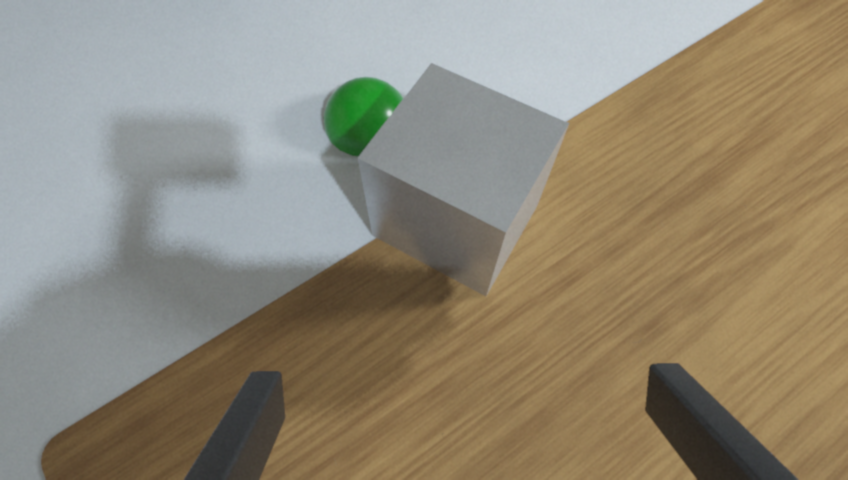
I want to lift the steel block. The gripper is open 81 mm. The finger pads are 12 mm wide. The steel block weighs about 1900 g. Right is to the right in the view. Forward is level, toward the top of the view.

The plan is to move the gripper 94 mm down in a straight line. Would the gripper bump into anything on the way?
No
